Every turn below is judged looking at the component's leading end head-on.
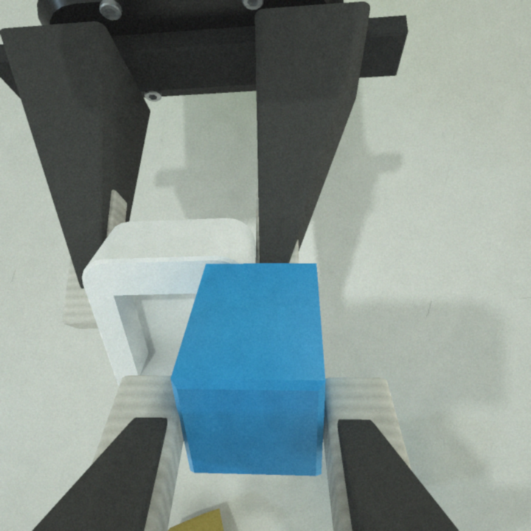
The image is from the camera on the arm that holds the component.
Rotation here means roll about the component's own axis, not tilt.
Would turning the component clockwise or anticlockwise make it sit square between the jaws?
Anticlockwise
